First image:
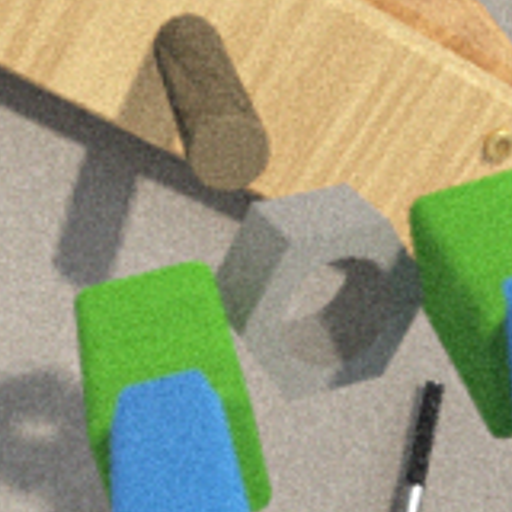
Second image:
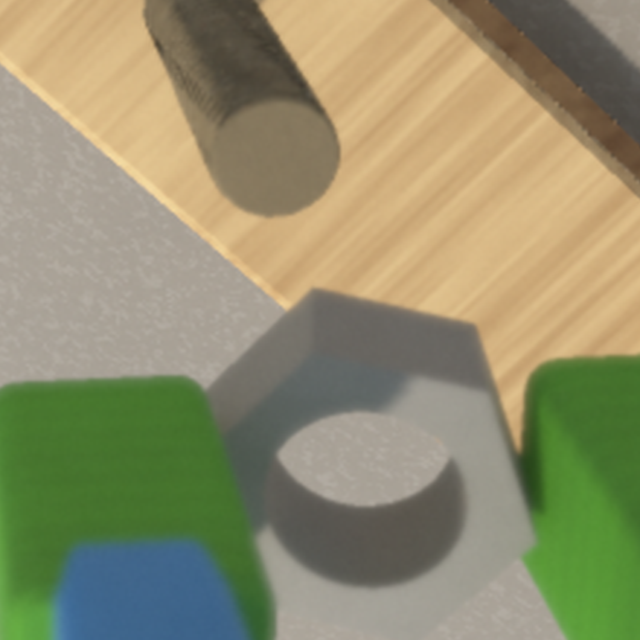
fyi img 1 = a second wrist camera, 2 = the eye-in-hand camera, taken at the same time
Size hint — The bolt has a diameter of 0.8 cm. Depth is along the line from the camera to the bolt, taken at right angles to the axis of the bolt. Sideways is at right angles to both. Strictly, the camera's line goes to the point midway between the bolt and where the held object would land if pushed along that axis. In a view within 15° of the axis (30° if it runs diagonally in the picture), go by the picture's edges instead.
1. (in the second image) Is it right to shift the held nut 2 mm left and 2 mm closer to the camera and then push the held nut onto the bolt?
Not yet. That move goes the wrong way. Tilt the held nut's back end 11° right and 6° farther from the camera, pivoting on its leading end. Shift the held nut 2 mm right and 2 mm closer to the camera. Then push it straight on.
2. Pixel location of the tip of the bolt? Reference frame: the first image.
(230, 155)
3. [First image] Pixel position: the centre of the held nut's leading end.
(297, 269)
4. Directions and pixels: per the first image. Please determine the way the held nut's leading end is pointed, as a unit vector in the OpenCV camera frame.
[-0.26, -0.26, 0.93]
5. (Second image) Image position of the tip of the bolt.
(276, 159)
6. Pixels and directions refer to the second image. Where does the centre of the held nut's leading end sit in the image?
(361, 424)
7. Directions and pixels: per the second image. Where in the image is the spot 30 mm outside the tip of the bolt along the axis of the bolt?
(414, 417)
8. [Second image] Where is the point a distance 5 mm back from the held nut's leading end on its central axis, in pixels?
(364, 479)
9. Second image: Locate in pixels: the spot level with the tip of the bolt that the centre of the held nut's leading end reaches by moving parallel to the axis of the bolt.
(254, 200)
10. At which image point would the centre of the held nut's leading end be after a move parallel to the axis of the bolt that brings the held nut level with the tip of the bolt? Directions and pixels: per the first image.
(237, 127)
